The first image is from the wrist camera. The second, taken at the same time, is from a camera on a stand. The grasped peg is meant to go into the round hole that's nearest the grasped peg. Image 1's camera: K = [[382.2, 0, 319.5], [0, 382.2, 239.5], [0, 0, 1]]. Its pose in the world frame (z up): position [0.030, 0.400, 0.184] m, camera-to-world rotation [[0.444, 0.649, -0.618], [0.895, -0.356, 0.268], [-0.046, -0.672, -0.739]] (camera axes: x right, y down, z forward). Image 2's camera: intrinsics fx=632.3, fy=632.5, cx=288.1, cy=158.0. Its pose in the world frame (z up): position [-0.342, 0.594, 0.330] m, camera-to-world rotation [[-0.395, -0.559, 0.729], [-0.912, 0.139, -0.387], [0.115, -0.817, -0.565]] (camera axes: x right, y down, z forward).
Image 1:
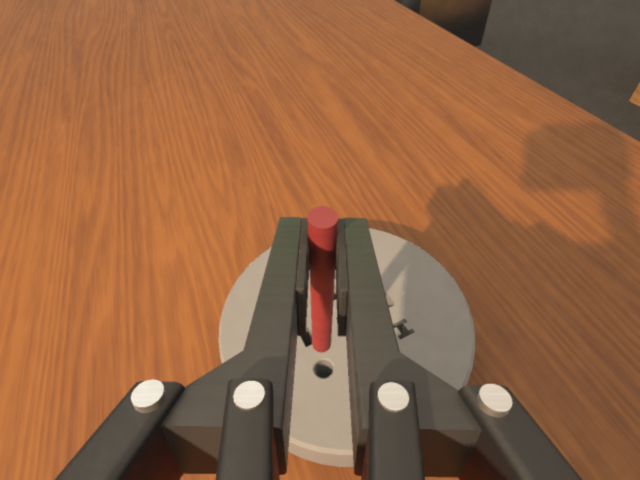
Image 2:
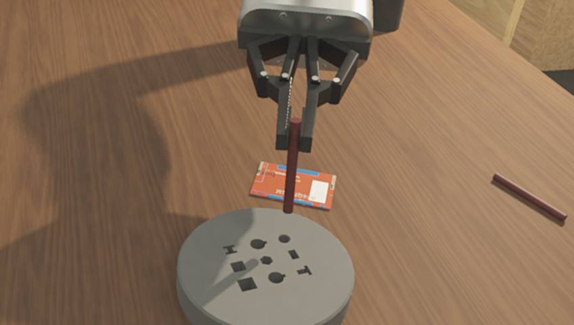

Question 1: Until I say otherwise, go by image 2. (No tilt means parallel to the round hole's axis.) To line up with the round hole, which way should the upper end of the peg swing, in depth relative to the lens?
Toward the lens
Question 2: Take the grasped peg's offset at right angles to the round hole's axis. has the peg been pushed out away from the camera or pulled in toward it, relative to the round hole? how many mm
pushed out away from the camera, 1.1 mm
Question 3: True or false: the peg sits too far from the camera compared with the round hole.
True
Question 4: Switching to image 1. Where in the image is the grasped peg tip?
(321, 343)
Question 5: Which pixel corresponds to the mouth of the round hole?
(323, 368)
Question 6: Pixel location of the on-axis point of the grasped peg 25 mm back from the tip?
(321, 312)
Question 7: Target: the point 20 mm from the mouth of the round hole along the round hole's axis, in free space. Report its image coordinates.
(321, 347)
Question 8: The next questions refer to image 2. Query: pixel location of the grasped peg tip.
(287, 210)
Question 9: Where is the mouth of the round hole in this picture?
(284, 238)
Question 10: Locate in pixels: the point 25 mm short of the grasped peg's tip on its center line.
(290, 181)
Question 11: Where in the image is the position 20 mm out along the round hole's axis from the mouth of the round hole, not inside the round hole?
(287, 217)
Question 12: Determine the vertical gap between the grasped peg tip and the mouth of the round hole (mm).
25.4 mm
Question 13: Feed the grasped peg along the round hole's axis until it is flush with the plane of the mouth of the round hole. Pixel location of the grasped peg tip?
(283, 237)
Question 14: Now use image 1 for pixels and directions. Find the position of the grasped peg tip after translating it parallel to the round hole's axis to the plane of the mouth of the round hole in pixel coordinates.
(324, 370)
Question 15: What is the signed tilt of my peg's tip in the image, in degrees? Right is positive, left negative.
-2°
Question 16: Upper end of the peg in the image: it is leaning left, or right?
right
